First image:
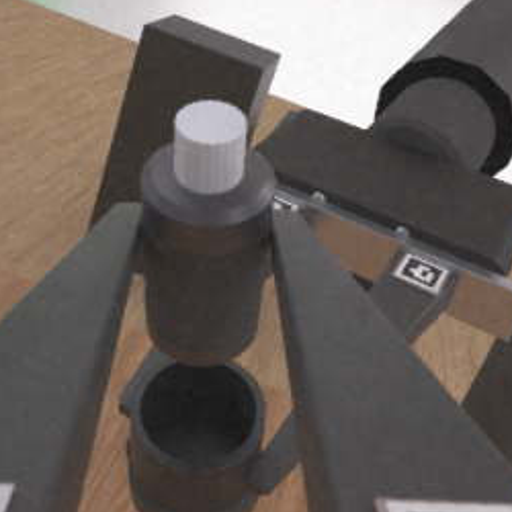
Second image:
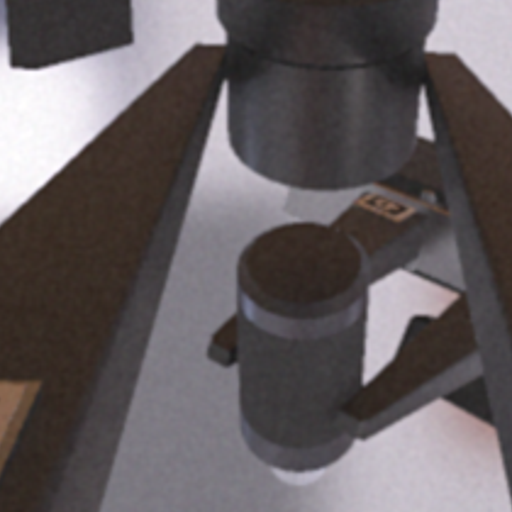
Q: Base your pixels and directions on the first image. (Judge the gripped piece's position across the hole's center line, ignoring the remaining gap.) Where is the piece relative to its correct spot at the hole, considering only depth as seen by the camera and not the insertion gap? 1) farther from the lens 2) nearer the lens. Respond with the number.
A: 1
